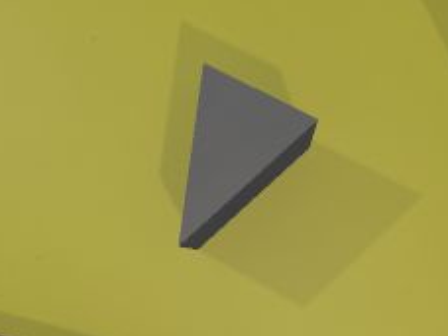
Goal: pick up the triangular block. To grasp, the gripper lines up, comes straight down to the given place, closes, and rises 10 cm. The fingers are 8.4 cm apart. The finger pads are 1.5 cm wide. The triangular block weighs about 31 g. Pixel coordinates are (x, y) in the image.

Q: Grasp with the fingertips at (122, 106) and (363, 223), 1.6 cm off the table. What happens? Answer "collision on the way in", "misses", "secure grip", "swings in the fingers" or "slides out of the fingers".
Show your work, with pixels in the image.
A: Way in: clear.
The fingers overlap it by 2.6 cm from their tips.
Width at the pads: 2.7 cm
Once gripped, the pads press on it about 20° from head-on.
Weight: about 31 g
Center of mass: (238, 155), 0.1 cm horizontally from the middle of where it's gripped
The pads can hold that.
Answer: secure grip
